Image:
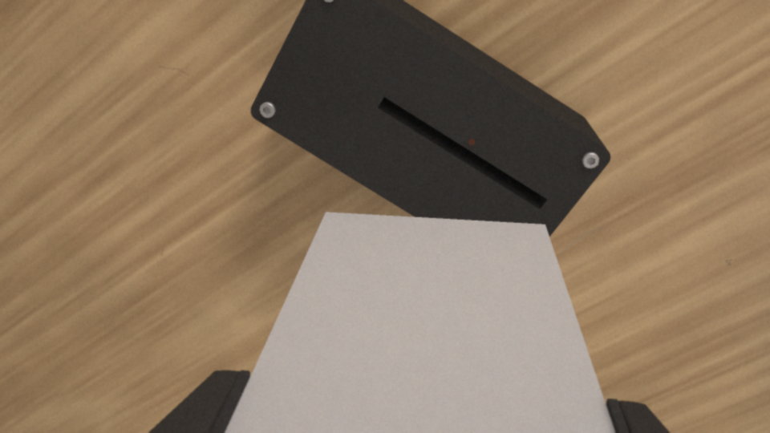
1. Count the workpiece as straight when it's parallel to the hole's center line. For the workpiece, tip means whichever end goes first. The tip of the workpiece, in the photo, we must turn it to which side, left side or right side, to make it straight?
right
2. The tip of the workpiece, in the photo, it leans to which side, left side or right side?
left
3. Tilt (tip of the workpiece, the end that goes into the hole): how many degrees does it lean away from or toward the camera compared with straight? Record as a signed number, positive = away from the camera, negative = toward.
-1.6°
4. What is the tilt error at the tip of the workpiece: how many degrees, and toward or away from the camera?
1.6° toward the camera
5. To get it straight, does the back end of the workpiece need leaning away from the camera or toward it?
Toward the camera
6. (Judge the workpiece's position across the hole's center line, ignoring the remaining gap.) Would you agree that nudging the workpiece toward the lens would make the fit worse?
No
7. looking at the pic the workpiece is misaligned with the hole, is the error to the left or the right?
to the left
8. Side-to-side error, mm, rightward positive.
-6 mm
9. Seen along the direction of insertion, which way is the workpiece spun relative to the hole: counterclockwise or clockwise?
It's spun counterclockwise.
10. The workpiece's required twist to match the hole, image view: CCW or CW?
CW
